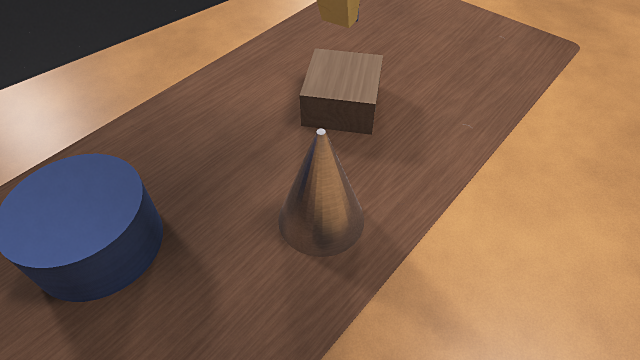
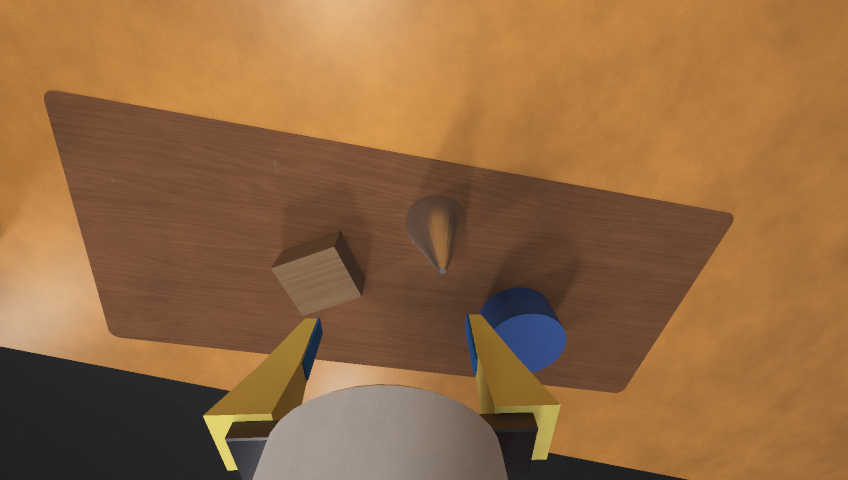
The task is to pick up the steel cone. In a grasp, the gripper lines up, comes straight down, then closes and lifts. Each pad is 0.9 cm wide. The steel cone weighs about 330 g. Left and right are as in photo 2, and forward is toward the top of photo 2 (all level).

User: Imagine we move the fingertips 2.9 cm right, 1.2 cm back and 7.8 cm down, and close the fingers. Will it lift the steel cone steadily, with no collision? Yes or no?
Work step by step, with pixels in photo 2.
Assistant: Open fingertips: [396, 256] and [493, 254]
Their height above the table: 4.8 cm
Way in: clear.
The fingers overlap it by 1.9 cm from their tips.
Width at the pads: 1.5 cm
Once gripped, the pads press on it about 20° from head-on.
Weight: about 330 g
Center of mass: [437, 234], 0.0 cm horizontally from the middle of where it's gripped
The pads can hold that.
Answer: Yes

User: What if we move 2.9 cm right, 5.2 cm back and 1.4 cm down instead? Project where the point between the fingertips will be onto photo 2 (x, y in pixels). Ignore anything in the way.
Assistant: [452, 380]

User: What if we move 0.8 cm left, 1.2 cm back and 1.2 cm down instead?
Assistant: [378, 327]

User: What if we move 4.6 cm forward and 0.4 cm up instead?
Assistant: [388, 233]

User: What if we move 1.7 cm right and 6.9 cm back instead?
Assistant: [431, 424]

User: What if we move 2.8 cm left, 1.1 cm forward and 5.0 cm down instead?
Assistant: [345, 247]

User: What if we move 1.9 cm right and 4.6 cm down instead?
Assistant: [432, 267]

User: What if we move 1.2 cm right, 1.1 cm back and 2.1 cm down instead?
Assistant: [420, 311]

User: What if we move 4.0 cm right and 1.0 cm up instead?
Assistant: [490, 337]
